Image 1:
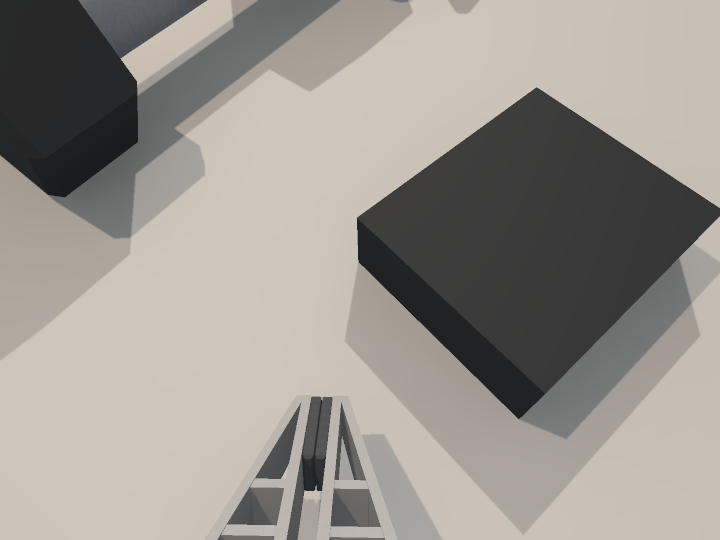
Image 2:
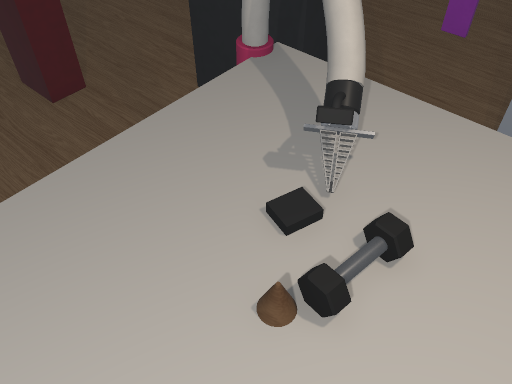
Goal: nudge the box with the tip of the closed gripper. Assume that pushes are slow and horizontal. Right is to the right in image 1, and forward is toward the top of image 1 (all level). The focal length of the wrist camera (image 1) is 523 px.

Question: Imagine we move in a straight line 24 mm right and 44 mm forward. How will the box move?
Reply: It slides, and turns clockwise by about 15° (seen from above).
